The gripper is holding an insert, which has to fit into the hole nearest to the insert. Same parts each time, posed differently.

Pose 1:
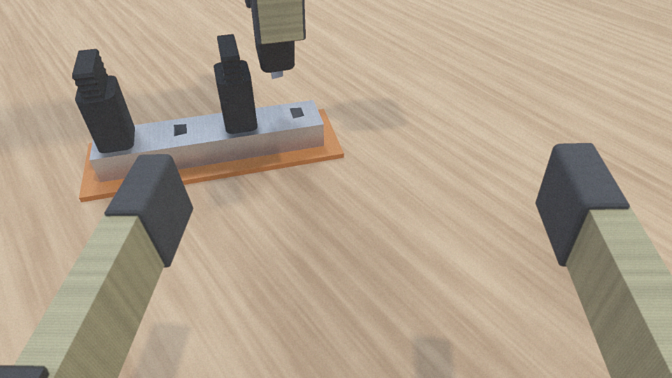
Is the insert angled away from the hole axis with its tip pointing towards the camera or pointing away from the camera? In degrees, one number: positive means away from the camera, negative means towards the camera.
19.1
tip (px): (276, 71)
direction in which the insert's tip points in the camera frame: [-0.08, 0.45, 0.89]

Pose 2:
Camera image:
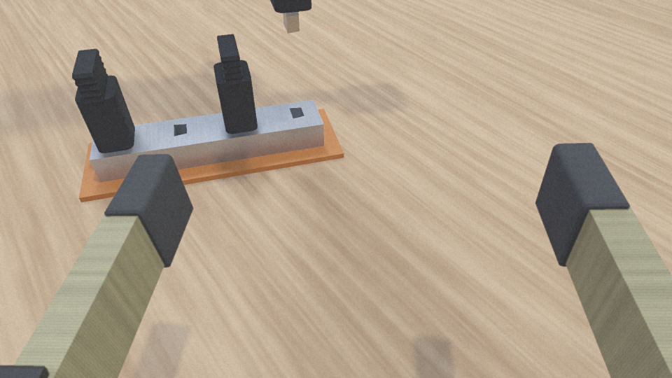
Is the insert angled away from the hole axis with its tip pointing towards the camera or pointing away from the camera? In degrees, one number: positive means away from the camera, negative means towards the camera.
-0.5
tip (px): (291, 28)
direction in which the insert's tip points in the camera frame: [-0.01, 0.72, 0.69]

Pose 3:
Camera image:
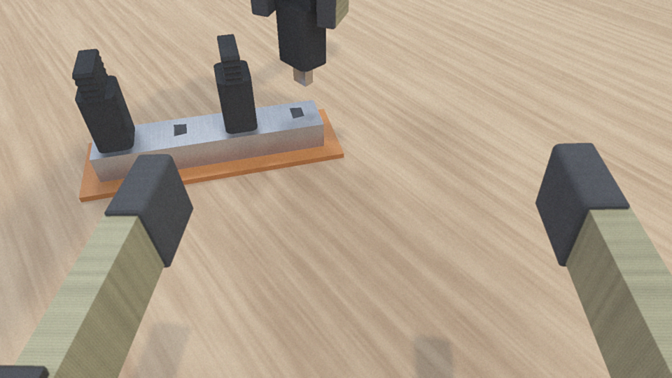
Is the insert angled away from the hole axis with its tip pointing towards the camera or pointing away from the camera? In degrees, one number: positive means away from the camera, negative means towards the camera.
-1.6
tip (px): (303, 81)
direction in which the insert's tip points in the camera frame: [-0.01, 0.73, 0.68]

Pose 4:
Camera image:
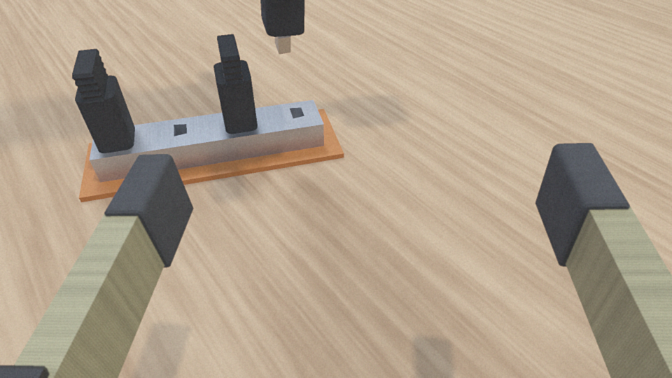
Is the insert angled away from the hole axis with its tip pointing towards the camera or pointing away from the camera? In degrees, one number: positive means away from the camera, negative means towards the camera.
3.2
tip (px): (282, 48)
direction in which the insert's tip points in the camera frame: [-0.07, 0.68, 0.73]

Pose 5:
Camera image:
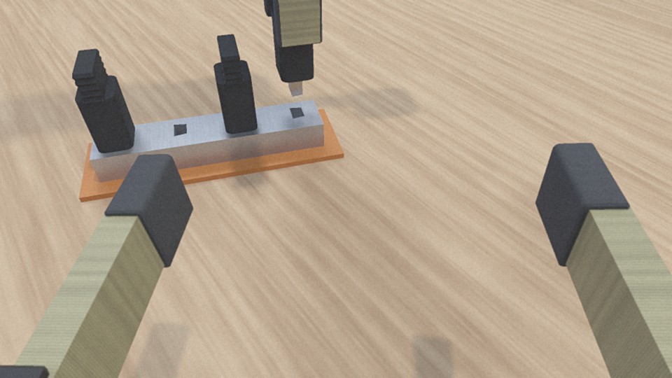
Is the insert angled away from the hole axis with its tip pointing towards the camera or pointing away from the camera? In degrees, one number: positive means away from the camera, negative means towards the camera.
0.0
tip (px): (295, 91)
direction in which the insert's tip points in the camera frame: [-0.01, 0.71, 0.70]

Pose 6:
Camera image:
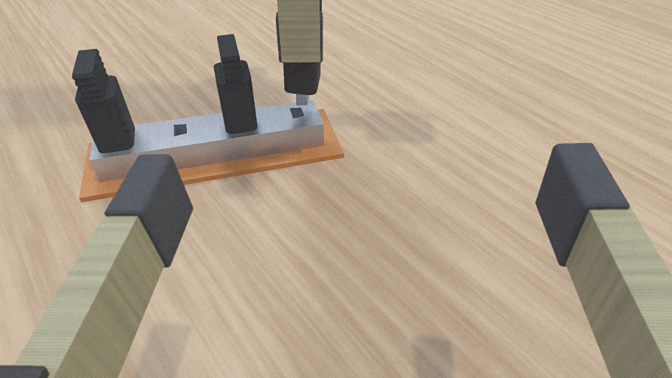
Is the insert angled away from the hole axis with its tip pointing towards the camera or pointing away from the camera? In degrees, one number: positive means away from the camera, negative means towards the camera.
5.1
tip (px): (303, 100)
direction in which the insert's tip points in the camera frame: [-0.04, 0.65, 0.76]

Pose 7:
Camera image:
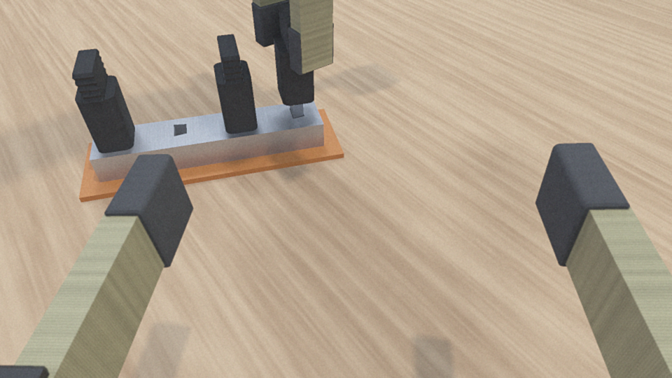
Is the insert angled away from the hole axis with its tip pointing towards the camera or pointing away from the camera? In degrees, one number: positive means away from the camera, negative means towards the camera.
0.2
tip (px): (296, 112)
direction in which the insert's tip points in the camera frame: [-0.02, 0.71, 0.70]

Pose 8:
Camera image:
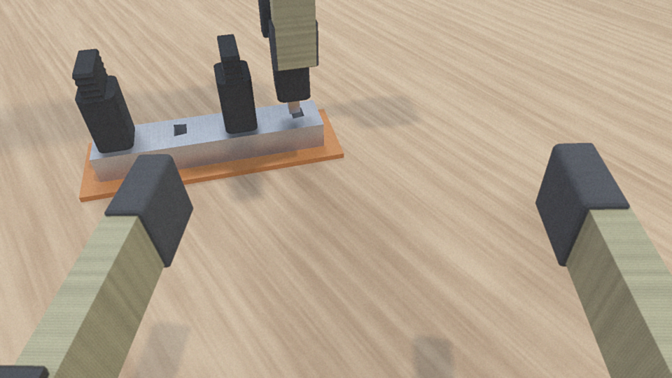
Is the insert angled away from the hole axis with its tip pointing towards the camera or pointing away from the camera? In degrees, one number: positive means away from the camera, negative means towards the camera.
3.0
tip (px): (293, 108)
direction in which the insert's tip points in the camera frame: [0.00, 0.67, 0.74]
